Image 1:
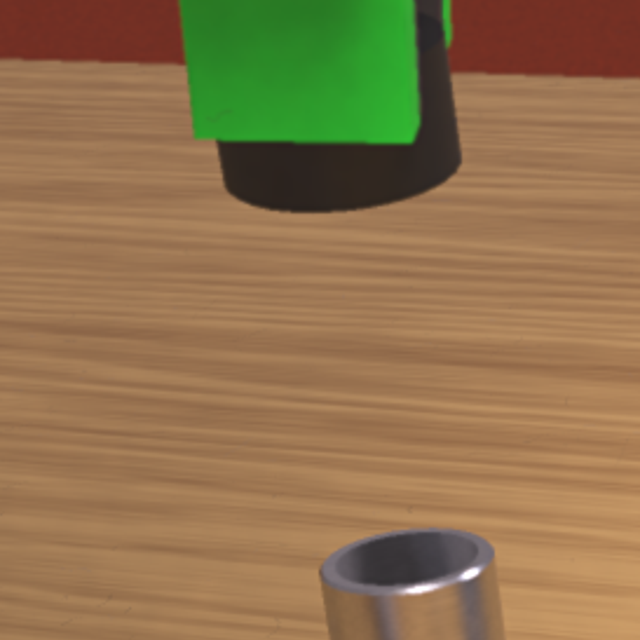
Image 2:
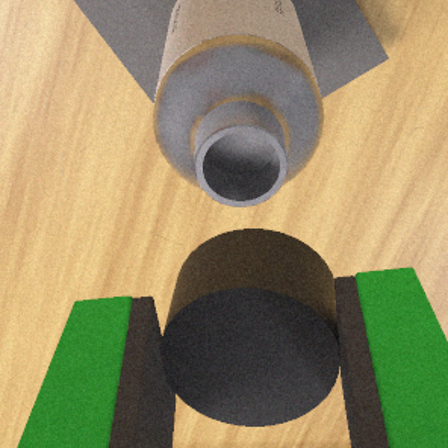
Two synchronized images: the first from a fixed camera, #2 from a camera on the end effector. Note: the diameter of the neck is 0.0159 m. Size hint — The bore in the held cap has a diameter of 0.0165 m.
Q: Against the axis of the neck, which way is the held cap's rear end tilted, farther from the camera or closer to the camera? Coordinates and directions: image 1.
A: closer
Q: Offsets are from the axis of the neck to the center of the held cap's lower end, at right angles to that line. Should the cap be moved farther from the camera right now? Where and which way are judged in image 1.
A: No
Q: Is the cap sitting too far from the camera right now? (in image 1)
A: Yes
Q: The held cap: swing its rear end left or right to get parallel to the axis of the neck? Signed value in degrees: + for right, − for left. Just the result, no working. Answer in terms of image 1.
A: 1
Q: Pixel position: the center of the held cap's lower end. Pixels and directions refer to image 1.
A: (344, 172)
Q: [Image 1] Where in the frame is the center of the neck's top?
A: (406, 558)
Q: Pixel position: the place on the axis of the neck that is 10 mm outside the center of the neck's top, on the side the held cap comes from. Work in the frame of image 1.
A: (391, 455)
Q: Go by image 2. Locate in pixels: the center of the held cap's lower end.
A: (256, 295)
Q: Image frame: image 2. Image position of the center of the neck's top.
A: (241, 167)
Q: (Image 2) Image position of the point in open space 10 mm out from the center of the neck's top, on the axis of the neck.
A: (243, 197)
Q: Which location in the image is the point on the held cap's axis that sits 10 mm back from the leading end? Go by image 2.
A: (250, 350)
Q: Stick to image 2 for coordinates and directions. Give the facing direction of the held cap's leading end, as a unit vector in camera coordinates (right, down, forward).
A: [0.04, -0.44, 0.90]
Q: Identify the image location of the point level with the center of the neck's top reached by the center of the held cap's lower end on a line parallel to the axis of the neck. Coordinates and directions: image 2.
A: (247, 163)
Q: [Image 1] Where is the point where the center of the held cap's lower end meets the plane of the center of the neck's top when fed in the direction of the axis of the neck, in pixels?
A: (400, 554)
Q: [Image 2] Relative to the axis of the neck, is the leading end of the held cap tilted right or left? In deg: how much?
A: 6 degrees right
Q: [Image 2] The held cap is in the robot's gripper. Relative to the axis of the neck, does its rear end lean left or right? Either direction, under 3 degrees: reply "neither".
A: left
